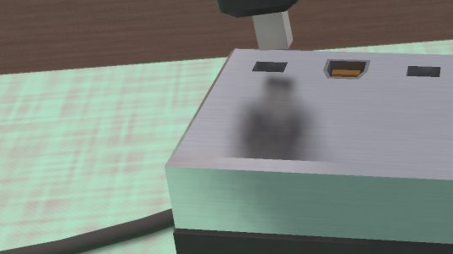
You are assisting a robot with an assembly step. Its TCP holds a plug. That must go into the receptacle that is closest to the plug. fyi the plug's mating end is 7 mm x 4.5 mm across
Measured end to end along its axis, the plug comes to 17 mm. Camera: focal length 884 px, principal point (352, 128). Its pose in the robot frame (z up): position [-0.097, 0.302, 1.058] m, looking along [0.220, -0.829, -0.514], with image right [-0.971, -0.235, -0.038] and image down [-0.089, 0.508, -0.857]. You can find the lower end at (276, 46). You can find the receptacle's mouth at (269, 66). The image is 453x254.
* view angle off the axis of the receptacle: 63°
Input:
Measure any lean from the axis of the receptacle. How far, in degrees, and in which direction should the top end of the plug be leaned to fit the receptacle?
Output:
6° to the right
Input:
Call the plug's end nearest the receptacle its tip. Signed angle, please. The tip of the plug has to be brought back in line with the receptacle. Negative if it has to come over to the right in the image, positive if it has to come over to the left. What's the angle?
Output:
6°
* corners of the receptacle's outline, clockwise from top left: (256, 61), (287, 62), (283, 72), (251, 71)
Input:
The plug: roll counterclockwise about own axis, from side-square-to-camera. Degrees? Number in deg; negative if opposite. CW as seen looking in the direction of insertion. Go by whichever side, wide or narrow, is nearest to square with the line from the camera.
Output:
-18
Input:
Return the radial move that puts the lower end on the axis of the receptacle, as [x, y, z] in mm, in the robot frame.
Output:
[1.4, 1.8, 0.0]
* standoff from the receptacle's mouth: 0.0046 m
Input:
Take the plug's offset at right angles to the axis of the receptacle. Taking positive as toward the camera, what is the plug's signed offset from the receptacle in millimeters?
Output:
-1.2 mm
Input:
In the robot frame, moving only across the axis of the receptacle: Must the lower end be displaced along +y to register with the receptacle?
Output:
yes
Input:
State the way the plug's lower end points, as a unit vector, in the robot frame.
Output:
[-0.11, 0.00, -0.99]
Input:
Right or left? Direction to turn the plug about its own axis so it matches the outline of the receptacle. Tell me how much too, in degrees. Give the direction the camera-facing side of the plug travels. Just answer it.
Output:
1° right
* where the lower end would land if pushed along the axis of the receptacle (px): (278, 63)
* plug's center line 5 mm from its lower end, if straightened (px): (274, 26)
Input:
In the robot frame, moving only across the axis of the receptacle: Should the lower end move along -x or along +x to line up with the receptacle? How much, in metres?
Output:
0.0014 m +x
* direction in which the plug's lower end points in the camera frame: [0.14, 0.86, 0.49]
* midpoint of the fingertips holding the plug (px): (263, 3)
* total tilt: 6°
